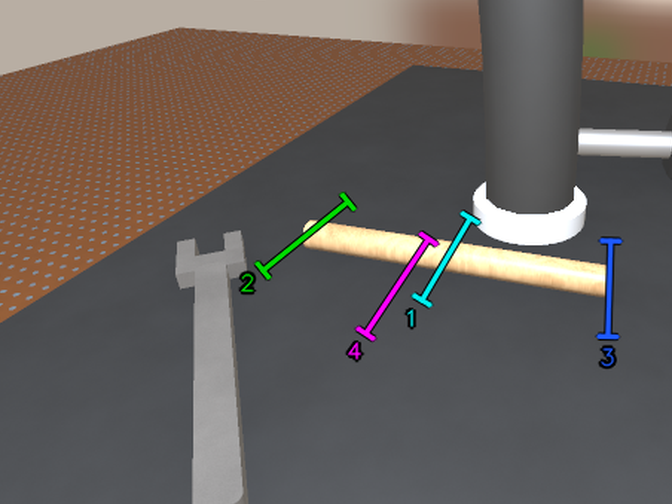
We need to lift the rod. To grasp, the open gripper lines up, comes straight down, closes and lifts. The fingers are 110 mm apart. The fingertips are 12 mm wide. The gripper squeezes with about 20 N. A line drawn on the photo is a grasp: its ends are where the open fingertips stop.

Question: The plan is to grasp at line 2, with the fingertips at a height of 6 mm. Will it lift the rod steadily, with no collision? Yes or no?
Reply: No
